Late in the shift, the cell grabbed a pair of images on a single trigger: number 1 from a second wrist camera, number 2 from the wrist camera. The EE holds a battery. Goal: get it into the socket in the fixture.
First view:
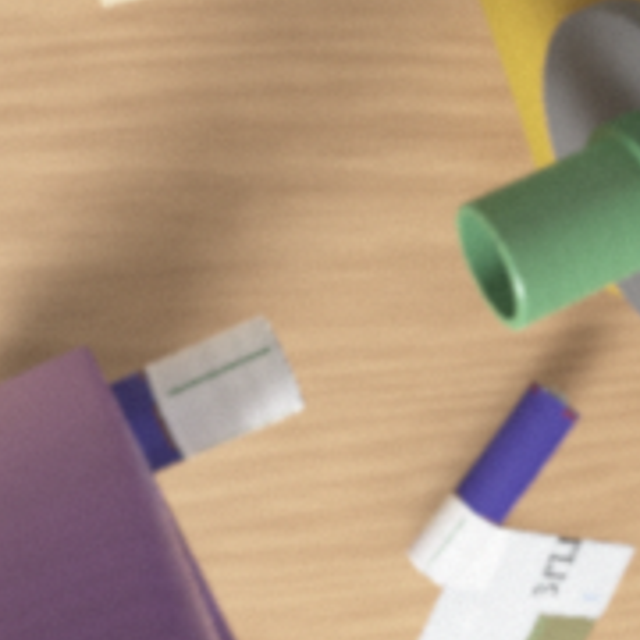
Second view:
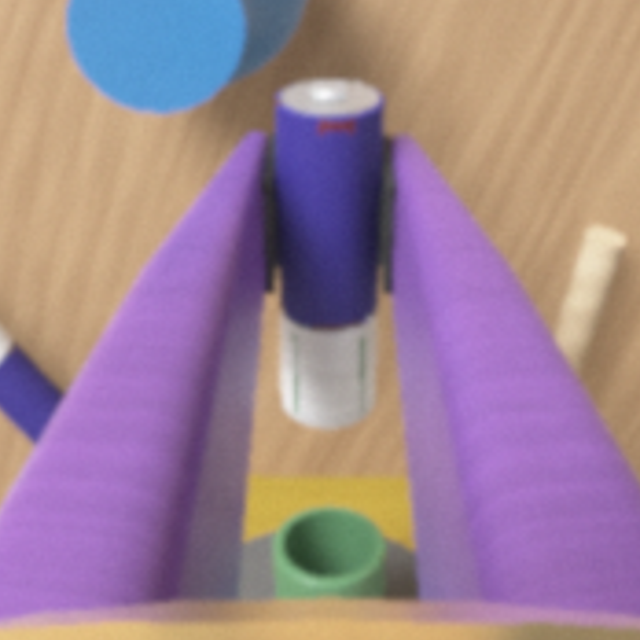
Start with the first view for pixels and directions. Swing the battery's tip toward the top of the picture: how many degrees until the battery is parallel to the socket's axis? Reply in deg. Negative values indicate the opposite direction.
-0.2
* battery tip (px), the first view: x=284, y=360
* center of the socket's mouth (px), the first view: x=487, y=267
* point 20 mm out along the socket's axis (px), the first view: x=365, y=325
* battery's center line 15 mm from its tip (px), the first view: x=186, y=404
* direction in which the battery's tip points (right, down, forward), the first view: [0.90, -0.41, -0.11]
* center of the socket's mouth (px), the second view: x=329, y=543
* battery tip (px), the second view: x=328, y=400
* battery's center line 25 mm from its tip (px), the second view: x=328, y=262
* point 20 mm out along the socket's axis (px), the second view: x=329, y=461
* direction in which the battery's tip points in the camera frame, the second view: [-0.02, 0.94, 0.35]
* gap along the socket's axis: 32 mm
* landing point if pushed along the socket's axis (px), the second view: x=329, y=541
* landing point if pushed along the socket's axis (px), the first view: x=486, y=267
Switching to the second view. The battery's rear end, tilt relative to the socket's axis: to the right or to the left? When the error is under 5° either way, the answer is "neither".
neither
